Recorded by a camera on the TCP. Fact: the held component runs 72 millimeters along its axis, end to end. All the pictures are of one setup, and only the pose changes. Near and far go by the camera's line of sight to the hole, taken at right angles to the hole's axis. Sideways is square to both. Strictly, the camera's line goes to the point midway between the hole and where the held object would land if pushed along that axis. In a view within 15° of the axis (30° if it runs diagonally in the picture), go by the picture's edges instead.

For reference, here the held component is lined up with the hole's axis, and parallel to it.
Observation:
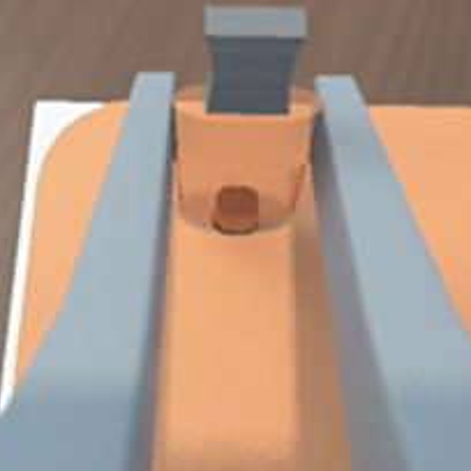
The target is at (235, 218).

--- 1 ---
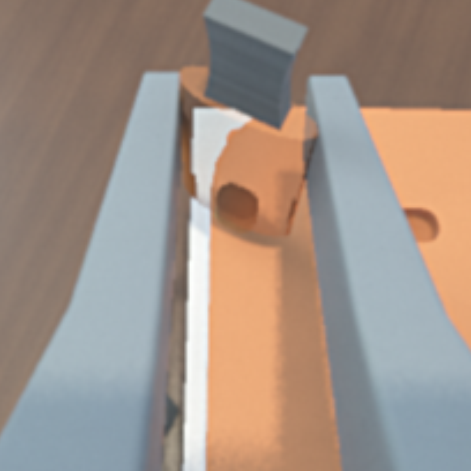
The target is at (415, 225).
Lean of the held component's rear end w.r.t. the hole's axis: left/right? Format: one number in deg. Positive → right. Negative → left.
0
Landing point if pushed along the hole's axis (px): (235, 220)
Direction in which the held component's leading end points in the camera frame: [0.03, 0.49, 0.87]

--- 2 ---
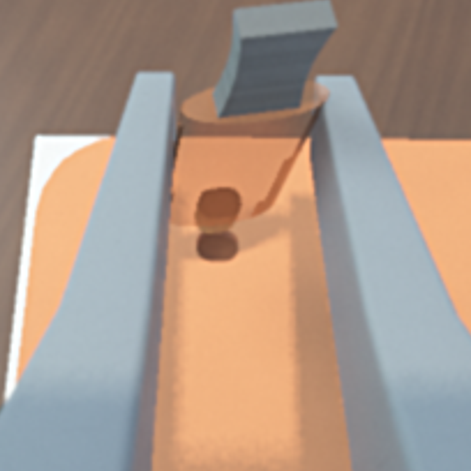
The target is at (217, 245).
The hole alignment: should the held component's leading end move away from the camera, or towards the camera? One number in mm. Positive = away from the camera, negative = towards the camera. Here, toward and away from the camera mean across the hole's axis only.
0
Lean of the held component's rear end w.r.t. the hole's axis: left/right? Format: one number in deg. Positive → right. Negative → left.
7
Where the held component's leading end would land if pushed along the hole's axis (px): (215, 247)
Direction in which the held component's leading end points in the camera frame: [-0.08, 0.50, 0.86]
